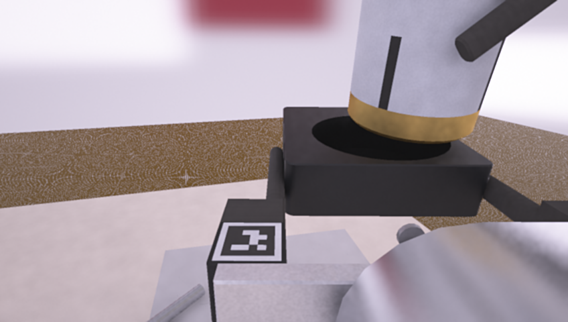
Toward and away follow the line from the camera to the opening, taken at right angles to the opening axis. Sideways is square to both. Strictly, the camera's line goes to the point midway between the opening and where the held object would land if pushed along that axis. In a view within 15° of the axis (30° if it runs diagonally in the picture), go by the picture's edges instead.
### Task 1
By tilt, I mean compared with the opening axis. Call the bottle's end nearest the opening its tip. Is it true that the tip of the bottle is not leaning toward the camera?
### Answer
Yes
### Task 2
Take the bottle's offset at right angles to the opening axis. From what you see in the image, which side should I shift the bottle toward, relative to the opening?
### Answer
The left
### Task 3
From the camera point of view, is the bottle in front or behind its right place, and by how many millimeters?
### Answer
Behind, 6.1 mm
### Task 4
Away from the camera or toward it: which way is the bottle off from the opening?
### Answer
away
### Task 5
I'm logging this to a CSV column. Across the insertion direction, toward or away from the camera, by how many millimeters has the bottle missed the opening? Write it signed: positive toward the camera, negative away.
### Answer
-6.1
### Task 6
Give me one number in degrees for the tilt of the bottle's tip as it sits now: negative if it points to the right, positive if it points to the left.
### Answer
+2°
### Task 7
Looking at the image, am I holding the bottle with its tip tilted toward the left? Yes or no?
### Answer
Yes
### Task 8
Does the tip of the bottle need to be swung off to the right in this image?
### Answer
Yes.
